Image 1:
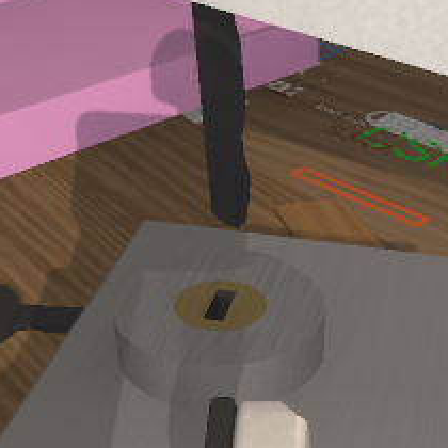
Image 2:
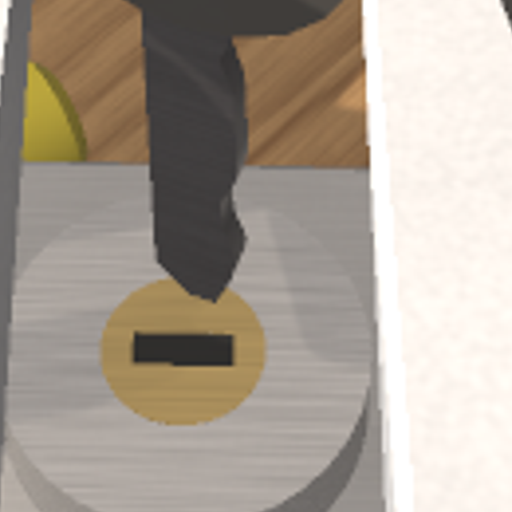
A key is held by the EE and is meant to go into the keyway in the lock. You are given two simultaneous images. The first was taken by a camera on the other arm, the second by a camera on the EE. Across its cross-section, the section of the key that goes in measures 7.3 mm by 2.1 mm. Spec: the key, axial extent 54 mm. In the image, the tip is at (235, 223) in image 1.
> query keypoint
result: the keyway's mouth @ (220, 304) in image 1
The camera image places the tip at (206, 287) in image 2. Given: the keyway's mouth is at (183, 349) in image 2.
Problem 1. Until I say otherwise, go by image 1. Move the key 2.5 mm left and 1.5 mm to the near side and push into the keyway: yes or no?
No. Tilt the key's back end 3° right, pivoting on its tip. Turn it 20° counterclockwise, as seen from its back end. Then make that move, and guide it straight in.
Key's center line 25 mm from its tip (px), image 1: (220, 45)
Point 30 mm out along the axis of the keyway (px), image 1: (212, 106)
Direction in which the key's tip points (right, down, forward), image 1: [-0.01, 0.79, 0.61]
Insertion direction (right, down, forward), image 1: [-0.06, 0.79, 0.61]
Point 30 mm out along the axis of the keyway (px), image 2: (173, 124)
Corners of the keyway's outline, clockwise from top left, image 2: (133, 331), (234, 334), (233, 367), (131, 364)
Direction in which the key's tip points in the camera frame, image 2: [0.02, 0.76, 0.65]
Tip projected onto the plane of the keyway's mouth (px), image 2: (209, 372)
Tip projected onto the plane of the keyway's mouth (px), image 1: (237, 298)
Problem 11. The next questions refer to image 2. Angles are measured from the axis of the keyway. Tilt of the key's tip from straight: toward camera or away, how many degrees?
Toward, 3°
